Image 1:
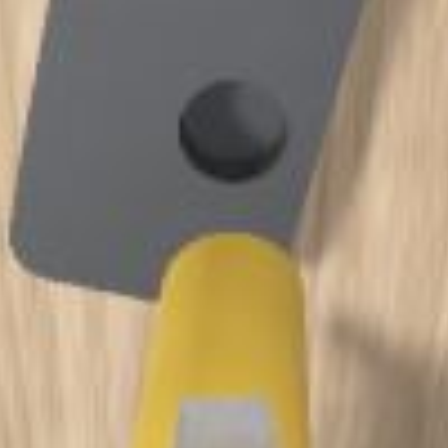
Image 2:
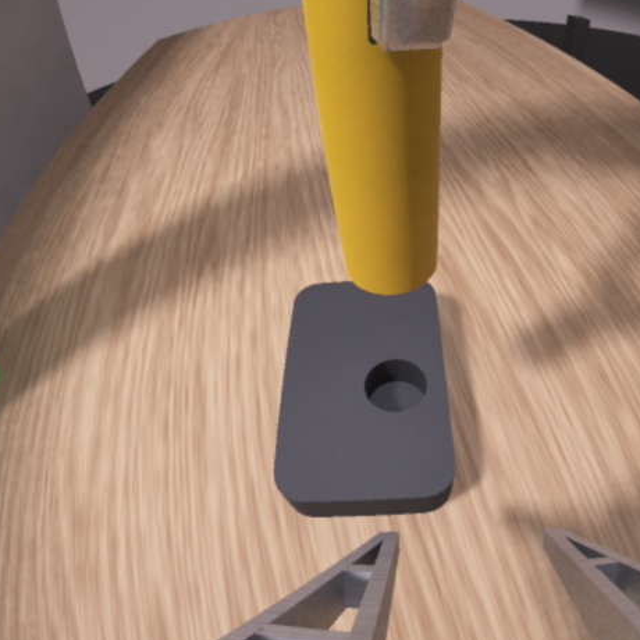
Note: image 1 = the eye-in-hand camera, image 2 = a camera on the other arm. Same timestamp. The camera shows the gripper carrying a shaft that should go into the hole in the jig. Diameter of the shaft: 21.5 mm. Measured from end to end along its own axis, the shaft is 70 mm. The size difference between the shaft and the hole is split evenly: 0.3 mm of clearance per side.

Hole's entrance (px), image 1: (233, 132)
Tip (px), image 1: (232, 296)
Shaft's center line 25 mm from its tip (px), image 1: (226, 386)
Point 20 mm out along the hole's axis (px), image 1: (233, 165)
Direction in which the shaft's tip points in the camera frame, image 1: [0.07, -0.62, 0.78]
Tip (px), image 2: (391, 260)
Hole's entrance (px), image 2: (395, 384)
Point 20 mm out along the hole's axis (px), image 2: (392, 349)
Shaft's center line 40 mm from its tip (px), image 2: (379, 101)
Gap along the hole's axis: 62.1 mm
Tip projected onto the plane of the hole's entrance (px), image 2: (400, 398)
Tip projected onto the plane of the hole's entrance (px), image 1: (233, 160)
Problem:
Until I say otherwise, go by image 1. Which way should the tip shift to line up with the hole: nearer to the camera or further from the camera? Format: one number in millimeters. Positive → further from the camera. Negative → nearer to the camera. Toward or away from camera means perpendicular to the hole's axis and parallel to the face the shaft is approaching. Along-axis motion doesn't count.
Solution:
-6.1
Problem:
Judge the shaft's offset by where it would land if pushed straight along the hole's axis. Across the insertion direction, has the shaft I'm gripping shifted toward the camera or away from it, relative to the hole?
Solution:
It has shifted away from the camera.
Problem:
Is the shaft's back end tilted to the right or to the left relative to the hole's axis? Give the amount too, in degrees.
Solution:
Left, 2 degrees
